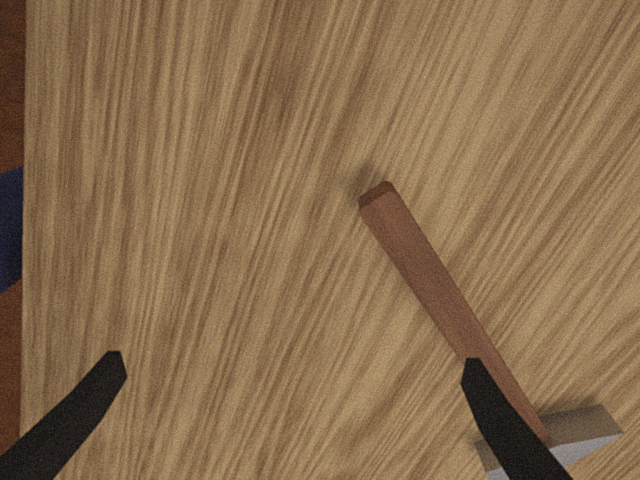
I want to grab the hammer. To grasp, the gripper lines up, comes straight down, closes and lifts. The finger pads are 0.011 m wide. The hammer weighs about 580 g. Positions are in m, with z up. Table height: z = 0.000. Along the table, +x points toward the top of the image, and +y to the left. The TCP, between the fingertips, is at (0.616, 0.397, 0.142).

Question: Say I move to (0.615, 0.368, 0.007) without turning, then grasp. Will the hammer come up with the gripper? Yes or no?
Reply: No

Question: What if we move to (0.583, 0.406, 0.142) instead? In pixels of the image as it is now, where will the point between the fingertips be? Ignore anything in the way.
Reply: (271, 438)

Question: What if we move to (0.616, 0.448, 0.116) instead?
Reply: (162, 314)

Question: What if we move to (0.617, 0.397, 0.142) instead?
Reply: (293, 364)

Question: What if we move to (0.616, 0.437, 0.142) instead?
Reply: (164, 365)

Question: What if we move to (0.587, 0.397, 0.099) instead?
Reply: (302, 345)

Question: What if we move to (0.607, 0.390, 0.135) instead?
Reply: (316, 371)

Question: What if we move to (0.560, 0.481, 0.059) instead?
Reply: (160, 332)

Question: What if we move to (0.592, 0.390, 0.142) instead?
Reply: (316, 421)
